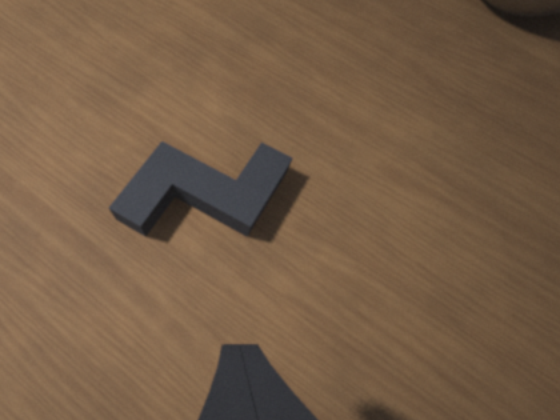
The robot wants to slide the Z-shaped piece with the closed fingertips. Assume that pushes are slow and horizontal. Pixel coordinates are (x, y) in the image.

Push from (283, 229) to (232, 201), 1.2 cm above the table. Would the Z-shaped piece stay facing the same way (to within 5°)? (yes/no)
yes
